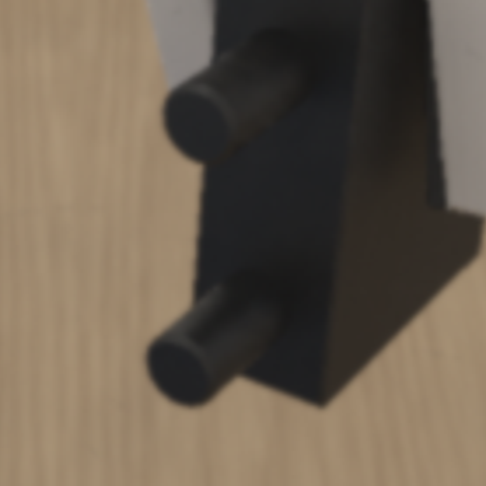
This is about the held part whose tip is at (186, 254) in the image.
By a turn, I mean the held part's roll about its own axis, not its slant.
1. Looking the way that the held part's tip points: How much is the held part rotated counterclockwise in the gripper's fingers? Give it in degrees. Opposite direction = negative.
9
